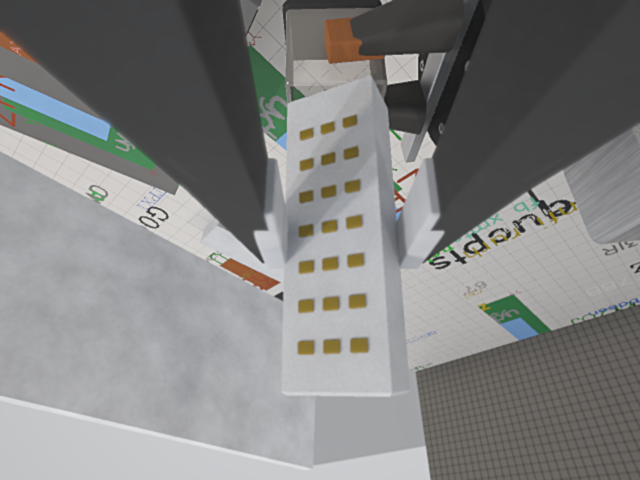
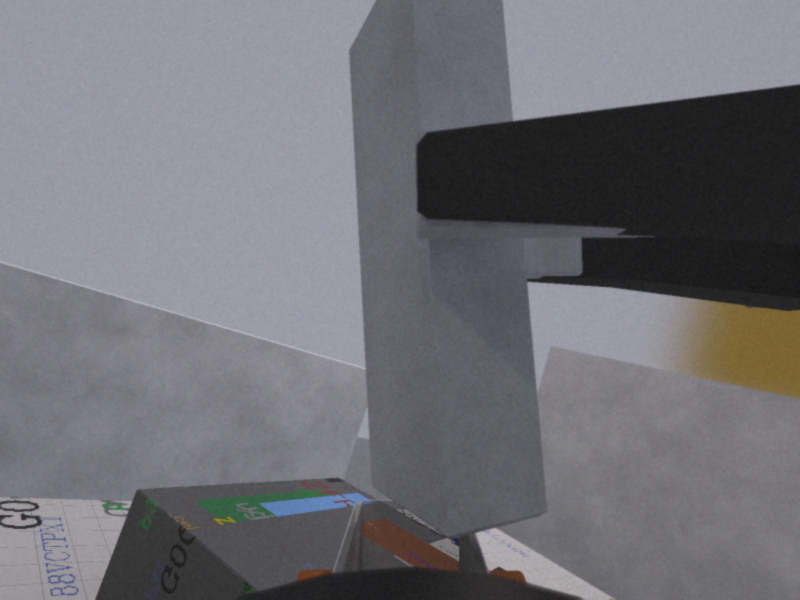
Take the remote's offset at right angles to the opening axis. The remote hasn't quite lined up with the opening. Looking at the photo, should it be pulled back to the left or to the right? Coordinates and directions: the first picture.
It should be pulled back to the left.
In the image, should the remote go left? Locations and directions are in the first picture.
Yes
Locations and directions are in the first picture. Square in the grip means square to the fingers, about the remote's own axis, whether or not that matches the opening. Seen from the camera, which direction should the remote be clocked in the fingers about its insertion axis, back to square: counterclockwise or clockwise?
clockwise
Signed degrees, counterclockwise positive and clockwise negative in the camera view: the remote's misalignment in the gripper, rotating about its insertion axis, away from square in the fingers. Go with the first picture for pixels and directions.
26°
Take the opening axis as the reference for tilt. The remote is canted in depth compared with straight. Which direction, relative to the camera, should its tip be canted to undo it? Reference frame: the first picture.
Away from the camera
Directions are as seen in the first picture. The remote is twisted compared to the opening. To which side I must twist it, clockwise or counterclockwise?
Clockwise
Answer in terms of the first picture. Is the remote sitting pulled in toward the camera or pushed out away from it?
Pulled in toward the camera, 7.6 mm.
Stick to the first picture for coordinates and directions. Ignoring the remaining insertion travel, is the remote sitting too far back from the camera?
No.
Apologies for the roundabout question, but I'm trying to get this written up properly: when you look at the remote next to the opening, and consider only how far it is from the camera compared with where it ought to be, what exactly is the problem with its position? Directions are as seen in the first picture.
It's too close to the camera
